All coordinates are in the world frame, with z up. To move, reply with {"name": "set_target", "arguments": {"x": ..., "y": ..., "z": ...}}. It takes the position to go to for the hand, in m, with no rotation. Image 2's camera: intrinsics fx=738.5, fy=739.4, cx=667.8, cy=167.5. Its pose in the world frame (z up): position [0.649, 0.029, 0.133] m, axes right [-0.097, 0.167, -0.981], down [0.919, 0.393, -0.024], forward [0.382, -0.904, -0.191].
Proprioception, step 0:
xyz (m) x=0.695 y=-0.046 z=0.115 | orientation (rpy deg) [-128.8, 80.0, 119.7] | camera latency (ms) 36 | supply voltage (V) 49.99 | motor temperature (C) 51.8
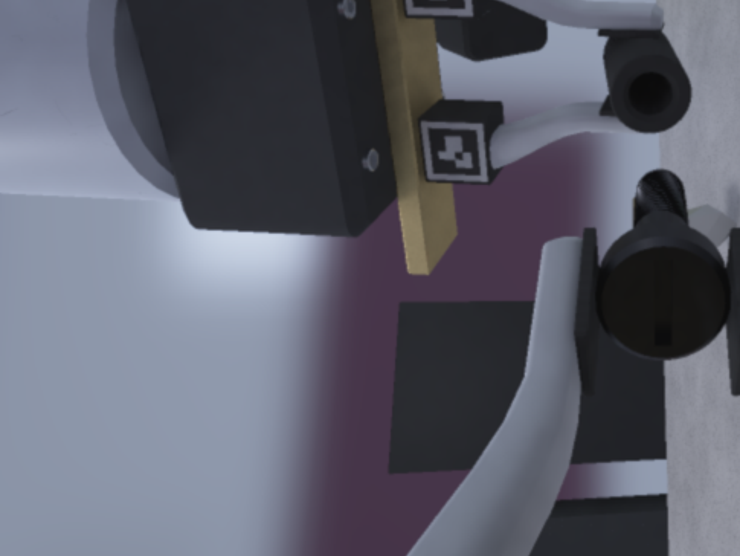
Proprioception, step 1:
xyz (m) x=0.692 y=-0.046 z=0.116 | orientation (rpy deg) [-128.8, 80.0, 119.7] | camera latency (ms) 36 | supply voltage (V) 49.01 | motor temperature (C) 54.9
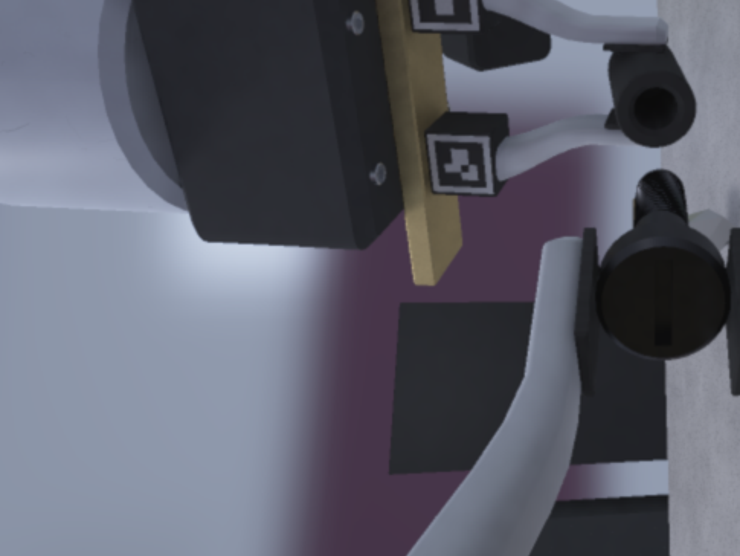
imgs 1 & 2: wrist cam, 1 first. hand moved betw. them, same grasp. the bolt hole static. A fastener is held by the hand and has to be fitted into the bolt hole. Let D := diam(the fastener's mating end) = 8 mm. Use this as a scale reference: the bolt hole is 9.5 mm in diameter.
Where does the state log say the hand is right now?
x=0.692 y=-0.046 z=0.116
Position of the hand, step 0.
x=0.695 y=-0.046 z=0.115
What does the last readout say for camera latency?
36 ms
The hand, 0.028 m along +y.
{"name": "set_target", "arguments": {"x": 0.692, "y": -0.018, "z": 0.116}}
